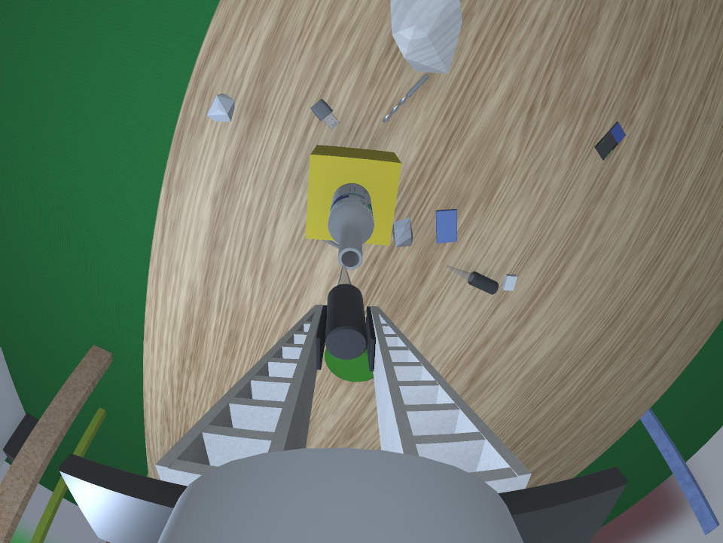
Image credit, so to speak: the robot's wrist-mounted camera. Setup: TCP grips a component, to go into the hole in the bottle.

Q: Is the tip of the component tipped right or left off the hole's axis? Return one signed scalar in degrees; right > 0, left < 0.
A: -2
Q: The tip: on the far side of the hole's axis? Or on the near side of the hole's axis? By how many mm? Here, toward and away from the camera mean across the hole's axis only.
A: 1.7 mm to the far side
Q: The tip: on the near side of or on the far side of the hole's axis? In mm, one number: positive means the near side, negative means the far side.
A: -1.7
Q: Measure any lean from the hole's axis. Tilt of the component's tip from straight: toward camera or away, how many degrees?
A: Away, 3°
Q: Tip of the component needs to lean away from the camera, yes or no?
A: No
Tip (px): x=343, y=266
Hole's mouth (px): x=350, y=259
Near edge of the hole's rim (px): x=350, y=250
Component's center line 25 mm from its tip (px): x=344, y=284
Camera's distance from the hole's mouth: 23.6 cm
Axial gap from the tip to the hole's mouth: 7.9 mm
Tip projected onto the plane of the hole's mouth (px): x=344, y=261
